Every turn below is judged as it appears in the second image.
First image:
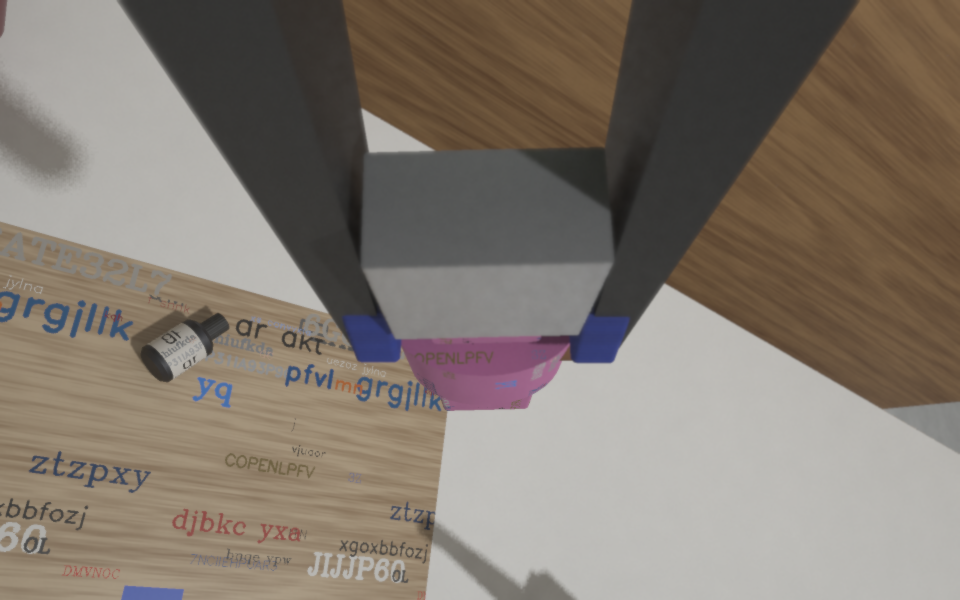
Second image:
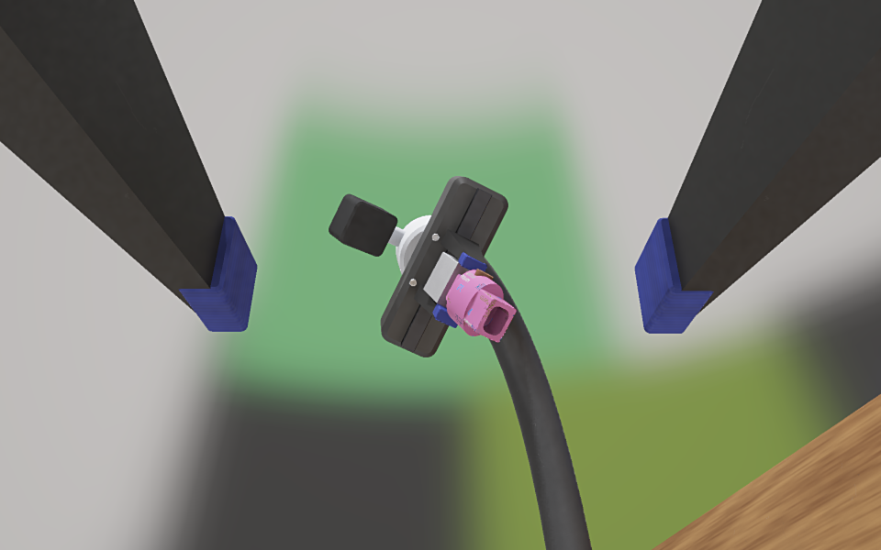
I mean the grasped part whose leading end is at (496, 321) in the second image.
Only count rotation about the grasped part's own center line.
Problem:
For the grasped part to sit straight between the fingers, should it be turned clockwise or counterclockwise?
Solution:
Counterclockwise
